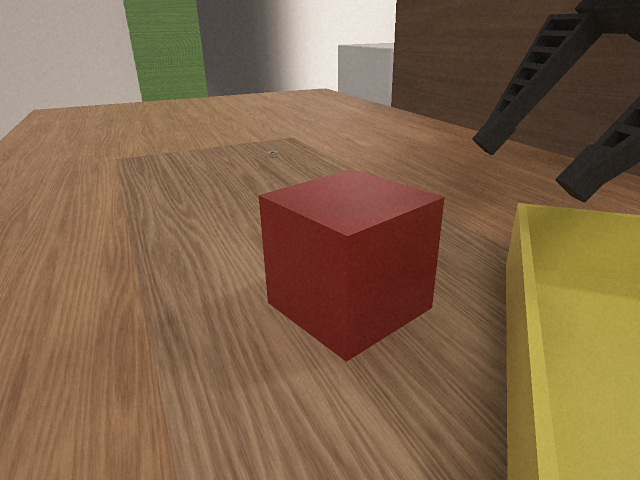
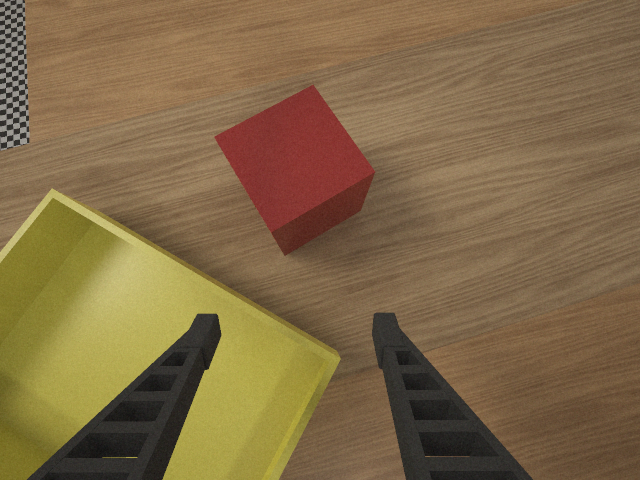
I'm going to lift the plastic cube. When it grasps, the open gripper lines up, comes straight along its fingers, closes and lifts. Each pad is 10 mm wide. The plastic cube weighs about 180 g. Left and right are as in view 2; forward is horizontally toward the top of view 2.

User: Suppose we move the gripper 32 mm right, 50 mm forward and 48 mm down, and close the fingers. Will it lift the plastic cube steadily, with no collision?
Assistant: No

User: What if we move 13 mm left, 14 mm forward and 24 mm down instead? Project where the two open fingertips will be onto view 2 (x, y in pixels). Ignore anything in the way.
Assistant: [211, 295] and [338, 294]

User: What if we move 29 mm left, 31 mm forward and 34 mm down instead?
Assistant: [189, 264] and [306, 263]

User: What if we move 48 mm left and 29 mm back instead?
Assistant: [93, 399] and [253, 399]

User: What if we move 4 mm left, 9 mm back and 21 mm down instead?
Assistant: [224, 343] and [357, 343]

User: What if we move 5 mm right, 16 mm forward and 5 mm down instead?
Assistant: [238, 287] and [381, 287]

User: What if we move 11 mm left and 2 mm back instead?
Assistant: [194, 330] and [346, 330]

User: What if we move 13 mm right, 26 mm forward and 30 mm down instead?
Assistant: [266, 271] and [387, 270]

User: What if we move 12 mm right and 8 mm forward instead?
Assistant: [250, 304] and [400, 304]
